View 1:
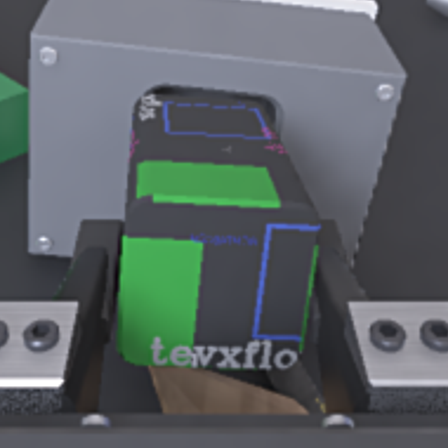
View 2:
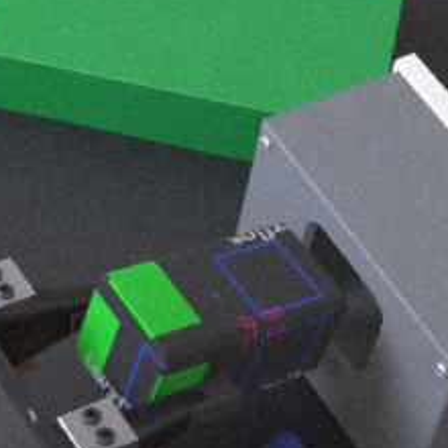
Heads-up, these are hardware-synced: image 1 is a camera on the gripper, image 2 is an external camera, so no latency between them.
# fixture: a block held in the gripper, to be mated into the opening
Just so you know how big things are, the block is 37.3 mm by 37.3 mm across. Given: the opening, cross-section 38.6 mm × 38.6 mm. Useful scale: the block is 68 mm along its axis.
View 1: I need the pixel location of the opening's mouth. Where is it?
(206, 151)
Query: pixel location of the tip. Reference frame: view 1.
(195, 159)
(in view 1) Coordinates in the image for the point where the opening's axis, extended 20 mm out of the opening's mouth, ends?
(207, 189)
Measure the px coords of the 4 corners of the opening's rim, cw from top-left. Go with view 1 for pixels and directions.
(148, 88), (280, 102), (259, 209), (137, 197)
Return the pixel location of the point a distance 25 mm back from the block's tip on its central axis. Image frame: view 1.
(201, 196)
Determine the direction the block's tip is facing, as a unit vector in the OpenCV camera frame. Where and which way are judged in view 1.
[-0.06, -0.30, 0.95]
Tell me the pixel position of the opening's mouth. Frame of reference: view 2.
(334, 301)
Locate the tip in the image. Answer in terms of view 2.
(297, 297)
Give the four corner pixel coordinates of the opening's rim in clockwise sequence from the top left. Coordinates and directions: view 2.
(312, 220), (382, 310), (356, 381), (291, 293)
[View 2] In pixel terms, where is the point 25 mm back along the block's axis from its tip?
(233, 317)
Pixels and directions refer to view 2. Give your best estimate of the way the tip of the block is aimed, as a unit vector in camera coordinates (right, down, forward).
[0.88, -0.24, 0.41]
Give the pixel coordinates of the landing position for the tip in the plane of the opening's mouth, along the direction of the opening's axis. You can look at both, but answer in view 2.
(331, 284)
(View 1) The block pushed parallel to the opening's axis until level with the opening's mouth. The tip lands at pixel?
(195, 137)
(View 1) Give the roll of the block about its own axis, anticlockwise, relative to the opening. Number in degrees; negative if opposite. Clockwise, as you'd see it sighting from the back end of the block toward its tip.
1
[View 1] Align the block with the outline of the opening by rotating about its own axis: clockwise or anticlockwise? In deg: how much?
1 degree clockwise
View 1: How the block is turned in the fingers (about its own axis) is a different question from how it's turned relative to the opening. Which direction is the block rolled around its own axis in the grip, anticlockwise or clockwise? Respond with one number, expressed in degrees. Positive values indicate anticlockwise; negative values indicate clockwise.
-5
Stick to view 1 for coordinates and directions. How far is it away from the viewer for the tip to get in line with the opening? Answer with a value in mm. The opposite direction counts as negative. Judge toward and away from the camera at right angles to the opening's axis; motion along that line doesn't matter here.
5.1
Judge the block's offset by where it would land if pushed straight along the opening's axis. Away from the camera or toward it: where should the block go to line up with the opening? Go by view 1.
Away from it
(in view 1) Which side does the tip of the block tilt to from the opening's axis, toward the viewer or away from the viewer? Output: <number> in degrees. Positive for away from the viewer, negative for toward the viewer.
11
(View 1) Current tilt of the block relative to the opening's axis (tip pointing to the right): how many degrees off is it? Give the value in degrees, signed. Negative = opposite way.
-4
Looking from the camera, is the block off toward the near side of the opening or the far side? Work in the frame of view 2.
Near side
